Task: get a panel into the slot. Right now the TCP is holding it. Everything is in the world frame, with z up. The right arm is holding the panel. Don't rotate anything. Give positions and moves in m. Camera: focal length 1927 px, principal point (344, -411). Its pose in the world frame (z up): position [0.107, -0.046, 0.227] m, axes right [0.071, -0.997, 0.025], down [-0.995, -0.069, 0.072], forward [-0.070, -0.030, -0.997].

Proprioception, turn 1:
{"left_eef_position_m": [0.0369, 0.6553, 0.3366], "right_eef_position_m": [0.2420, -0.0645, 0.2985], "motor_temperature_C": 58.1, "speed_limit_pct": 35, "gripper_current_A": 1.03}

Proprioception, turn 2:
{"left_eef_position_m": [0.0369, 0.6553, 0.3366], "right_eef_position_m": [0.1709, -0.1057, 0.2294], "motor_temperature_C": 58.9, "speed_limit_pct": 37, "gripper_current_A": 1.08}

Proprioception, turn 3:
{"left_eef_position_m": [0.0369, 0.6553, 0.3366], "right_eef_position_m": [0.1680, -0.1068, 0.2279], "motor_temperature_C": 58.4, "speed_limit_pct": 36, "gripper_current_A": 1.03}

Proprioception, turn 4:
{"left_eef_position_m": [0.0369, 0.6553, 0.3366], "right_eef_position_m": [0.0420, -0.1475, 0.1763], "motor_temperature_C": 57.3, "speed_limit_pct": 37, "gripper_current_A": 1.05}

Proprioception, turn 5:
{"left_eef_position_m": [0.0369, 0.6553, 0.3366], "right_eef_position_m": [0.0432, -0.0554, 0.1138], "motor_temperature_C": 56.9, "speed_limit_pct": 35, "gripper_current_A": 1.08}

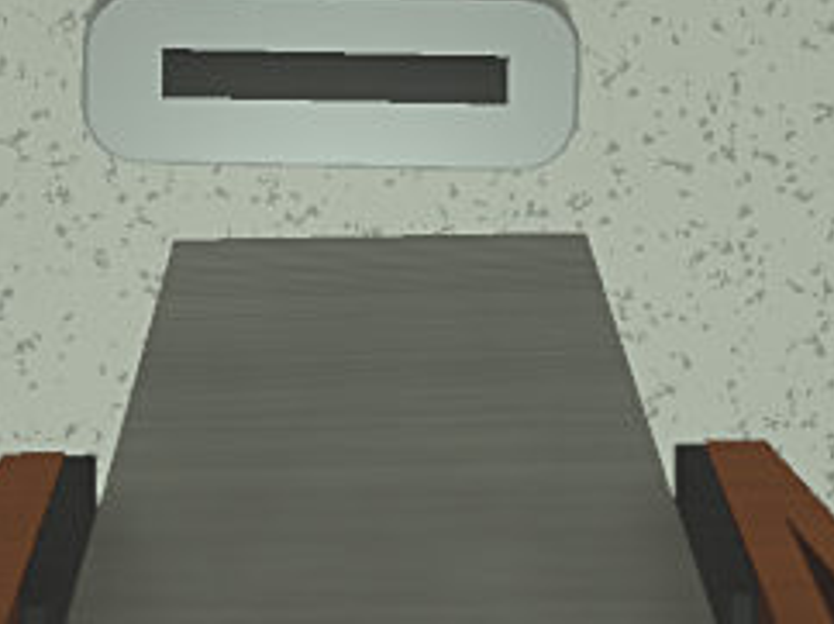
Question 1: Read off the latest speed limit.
35%

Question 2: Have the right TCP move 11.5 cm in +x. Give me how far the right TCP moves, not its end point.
[0.1150, 0.0000, 0.0000]

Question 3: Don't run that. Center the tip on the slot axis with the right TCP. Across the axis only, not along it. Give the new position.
[0.0468, -0.0521, 0.1138]

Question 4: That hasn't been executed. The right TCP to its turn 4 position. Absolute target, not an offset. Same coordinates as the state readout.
[0.0420, -0.1475, 0.1763]
